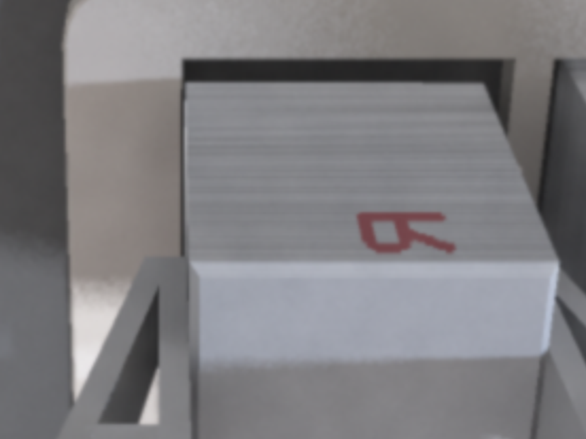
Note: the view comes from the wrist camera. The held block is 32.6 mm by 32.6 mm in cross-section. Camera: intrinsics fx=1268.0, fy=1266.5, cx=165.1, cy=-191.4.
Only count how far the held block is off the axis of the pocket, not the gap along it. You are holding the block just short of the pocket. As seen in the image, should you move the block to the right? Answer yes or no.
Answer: Yes
